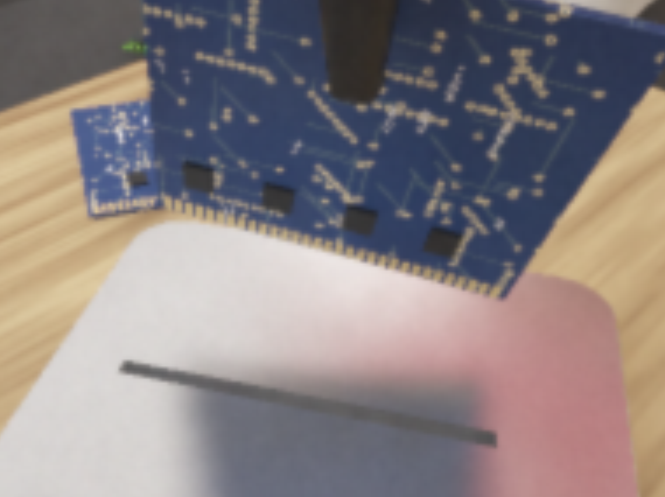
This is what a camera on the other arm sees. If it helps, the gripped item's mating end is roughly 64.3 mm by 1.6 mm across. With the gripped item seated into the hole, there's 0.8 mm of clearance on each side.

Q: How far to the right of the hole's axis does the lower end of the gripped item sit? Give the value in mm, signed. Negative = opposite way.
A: 4

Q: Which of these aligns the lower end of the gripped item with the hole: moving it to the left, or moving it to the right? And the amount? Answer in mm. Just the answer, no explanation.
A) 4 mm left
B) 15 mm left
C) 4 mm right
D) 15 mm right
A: A

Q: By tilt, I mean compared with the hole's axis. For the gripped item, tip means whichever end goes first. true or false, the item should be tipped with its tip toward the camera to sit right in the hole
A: true

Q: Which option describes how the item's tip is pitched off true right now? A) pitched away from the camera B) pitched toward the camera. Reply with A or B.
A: A

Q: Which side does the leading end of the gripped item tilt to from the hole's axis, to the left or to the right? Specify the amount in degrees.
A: Left, 6°

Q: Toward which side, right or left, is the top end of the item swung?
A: right

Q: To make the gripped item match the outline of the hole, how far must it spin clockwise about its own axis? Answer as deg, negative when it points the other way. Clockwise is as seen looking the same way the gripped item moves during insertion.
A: 0

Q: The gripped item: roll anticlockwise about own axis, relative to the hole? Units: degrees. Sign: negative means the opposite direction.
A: 0

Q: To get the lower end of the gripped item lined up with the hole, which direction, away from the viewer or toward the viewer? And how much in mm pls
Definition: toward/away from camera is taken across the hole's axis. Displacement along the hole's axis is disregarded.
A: Toward, 22 mm

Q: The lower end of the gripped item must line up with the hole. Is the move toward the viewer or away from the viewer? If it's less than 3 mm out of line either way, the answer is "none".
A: Toward
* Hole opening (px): (298, 400)
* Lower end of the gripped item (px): (328, 249)
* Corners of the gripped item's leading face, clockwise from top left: (167, 202), (498, 291), (497, 299), (164, 209)
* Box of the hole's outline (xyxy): [117, 359, 497, 447]
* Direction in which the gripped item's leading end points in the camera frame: [-0.05, 0.52, 0.85]
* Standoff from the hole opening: 16 mm
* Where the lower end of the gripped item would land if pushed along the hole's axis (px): (324, 314)
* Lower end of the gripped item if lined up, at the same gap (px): (299, 333)
